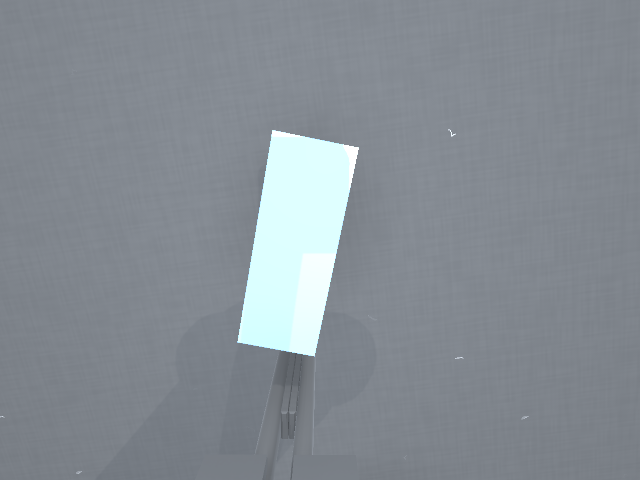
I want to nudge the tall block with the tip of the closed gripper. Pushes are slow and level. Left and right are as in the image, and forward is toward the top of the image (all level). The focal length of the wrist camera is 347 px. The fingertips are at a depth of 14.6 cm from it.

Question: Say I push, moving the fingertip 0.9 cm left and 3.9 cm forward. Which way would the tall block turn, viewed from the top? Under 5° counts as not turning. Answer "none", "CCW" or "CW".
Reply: CW
